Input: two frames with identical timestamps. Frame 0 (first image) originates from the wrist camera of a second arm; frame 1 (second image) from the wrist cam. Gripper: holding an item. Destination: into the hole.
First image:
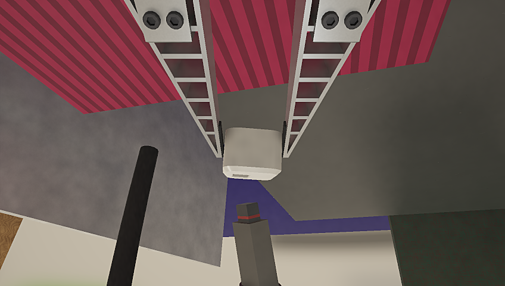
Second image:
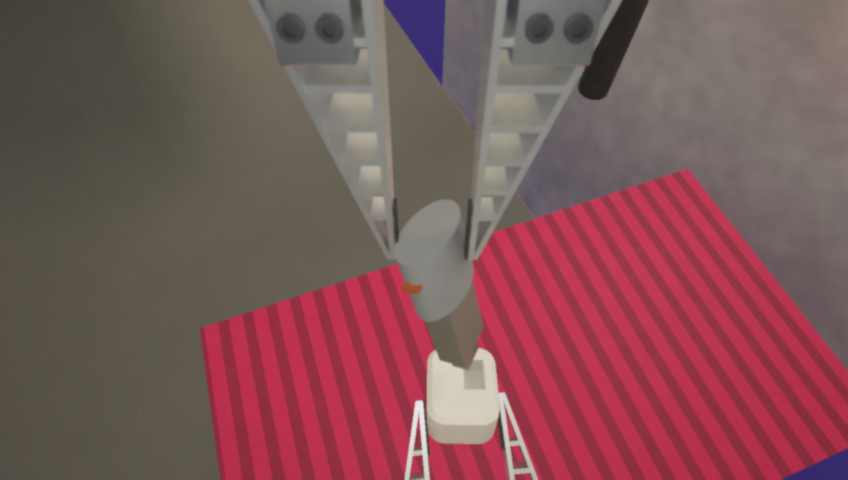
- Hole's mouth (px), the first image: (240, 176)
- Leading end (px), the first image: (246, 203)
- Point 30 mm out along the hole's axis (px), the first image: (237, 228)
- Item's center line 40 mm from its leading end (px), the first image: (257, 274)
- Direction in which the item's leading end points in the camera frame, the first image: [-0.16, -0.98, 0.14]
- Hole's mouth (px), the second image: (473, 373)
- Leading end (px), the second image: (466, 356)
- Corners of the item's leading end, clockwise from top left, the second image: (464, 343), (478, 347), (468, 370), (453, 366)
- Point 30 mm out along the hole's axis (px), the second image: (478, 338)
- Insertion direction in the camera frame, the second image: [0.01, 0.70, 0.71]
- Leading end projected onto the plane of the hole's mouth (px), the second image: (464, 374)
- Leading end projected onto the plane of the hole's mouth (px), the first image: (248, 176)
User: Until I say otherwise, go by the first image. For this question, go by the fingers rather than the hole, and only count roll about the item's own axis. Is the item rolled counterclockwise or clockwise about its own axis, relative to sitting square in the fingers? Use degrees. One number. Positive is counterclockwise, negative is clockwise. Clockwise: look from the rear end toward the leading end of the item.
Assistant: -25
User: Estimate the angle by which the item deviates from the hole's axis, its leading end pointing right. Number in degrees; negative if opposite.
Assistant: -13
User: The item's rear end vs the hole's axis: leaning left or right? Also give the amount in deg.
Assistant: Right, 13°
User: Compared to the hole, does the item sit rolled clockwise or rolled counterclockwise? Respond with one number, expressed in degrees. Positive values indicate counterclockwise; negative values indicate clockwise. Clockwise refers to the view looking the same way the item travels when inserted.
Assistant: -25
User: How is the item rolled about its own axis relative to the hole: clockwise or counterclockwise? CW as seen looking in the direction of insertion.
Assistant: Clockwise
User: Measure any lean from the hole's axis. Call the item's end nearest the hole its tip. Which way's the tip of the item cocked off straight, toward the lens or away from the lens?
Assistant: Toward
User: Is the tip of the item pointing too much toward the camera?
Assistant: Yes
